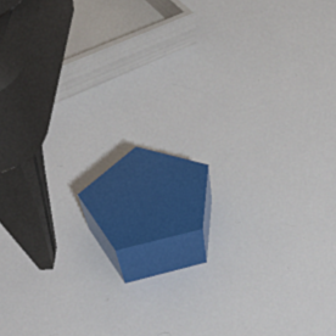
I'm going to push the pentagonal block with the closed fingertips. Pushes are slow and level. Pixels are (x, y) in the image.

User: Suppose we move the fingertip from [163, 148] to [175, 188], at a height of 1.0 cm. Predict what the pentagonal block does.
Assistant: It slides, and turns clockwise by about 10° (seen from above).
